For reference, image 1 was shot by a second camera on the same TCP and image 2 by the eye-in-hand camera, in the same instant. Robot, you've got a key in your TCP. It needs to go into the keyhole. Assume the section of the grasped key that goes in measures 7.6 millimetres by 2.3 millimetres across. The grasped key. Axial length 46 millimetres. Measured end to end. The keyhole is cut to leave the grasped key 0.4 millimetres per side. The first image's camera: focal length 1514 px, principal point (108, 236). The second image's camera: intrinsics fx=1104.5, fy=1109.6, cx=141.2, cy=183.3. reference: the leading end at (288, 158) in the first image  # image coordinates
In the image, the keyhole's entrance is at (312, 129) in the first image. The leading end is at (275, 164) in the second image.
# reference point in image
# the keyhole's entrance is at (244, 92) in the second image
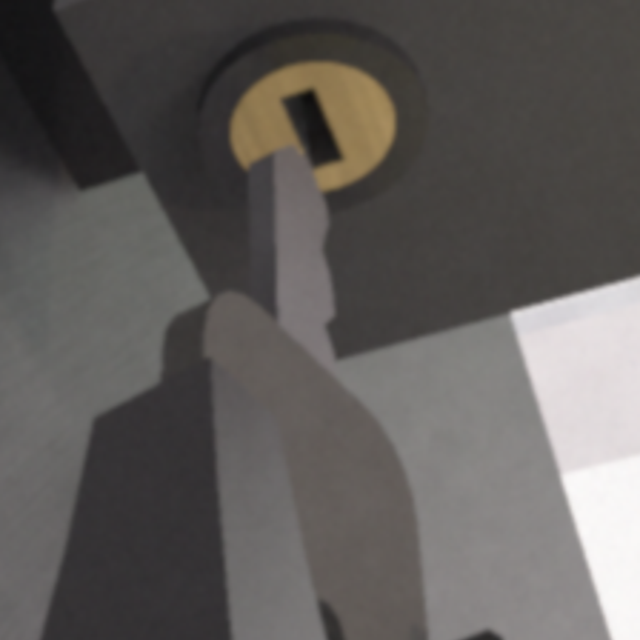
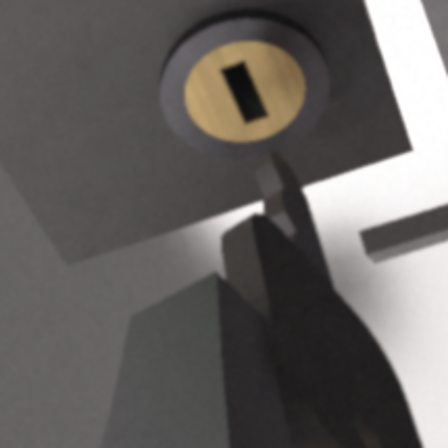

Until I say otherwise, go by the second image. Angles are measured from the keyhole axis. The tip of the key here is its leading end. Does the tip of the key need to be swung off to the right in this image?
Yes.

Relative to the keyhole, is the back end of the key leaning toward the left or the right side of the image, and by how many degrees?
Toward the right side, 3 degrees

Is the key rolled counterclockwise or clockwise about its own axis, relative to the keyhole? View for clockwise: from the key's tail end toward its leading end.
Counterclockwise

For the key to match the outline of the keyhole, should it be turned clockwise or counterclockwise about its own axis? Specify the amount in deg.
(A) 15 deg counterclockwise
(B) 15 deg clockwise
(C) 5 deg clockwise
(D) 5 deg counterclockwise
B

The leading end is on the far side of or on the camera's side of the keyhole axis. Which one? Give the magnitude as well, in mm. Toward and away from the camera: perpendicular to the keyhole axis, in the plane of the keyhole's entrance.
Far side, 4.1 mm

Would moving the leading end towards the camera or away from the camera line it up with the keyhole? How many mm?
Towards, 4.1 mm

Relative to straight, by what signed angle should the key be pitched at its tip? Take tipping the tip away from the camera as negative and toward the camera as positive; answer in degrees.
+5°

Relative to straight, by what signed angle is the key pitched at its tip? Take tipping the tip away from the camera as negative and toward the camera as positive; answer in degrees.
-5°
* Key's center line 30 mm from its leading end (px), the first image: (299, 483)
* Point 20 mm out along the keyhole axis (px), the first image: (335, 296)
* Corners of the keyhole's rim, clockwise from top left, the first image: (278, 97), (314, 86), (345, 159), (311, 170)
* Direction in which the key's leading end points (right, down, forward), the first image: [0.06, -0.73, 0.68]
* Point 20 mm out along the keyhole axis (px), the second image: (260, 207)
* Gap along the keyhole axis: 8.4 mm
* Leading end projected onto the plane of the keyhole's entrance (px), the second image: (267, 119)
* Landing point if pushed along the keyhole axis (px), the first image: (281, 93)

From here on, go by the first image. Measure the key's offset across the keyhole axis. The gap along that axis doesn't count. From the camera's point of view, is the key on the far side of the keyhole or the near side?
The near side

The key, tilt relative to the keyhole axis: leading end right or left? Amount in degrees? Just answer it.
Right, 3 deg

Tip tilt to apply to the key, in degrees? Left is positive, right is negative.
+3°

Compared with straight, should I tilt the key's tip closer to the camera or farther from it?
Farther from the camera.

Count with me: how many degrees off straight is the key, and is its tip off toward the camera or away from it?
5 degrees, toward the camera.
